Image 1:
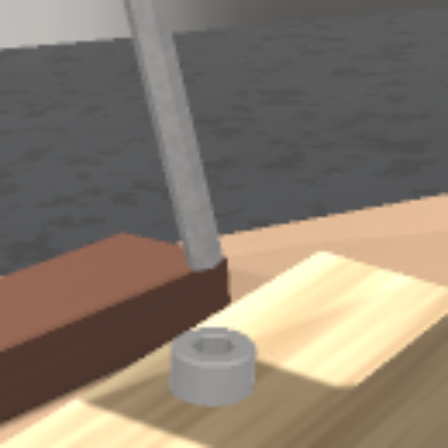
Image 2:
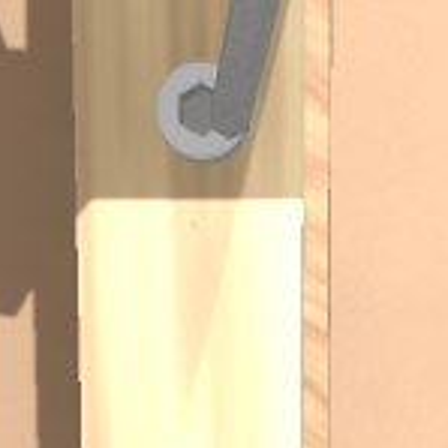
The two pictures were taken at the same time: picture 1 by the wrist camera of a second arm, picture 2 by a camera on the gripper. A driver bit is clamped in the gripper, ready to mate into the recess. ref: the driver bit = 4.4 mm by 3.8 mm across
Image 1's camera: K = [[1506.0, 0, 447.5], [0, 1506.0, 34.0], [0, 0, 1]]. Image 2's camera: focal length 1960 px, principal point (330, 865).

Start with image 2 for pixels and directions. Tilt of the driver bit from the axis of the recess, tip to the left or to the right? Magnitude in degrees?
7.8 deg left

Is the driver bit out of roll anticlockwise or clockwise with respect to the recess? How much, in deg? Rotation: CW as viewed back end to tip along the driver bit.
0.4 deg anticlockwise

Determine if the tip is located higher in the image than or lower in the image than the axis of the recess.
Lower

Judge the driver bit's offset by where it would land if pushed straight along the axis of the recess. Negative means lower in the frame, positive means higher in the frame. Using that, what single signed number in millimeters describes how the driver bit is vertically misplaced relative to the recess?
-2.3 mm

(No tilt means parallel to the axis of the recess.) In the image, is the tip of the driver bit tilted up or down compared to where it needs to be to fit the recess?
down

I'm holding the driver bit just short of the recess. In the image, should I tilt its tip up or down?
Up
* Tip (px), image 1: (205, 262)
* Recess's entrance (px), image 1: (214, 344)
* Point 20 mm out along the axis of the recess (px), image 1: (223, 184)
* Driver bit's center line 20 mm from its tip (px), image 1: (170, 112)
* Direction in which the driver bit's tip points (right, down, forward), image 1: [0.14, 0.91, 0.40]
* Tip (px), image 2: (229, 119)
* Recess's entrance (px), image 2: (201, 108)
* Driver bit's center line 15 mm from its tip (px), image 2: (242, 56)
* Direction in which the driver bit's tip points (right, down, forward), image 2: [-0.14, 0.02, 0.99]
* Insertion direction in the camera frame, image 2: [0.00, -0.23, 0.97]
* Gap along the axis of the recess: 8.7 mm
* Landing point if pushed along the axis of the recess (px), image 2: (233, 131)
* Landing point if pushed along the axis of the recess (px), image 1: (201, 329)

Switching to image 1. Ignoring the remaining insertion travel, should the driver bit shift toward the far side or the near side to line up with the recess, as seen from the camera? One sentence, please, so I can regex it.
It should shift toward the near side.

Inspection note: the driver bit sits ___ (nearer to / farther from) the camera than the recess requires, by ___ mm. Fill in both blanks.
Farther from, 3.7 mm
